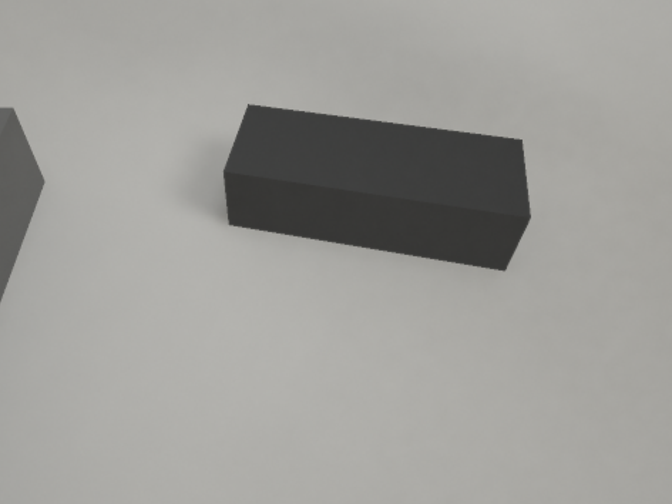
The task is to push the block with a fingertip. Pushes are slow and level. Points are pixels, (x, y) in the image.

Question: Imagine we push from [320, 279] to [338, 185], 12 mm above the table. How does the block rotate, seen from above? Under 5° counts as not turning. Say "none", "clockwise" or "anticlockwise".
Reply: clockwise
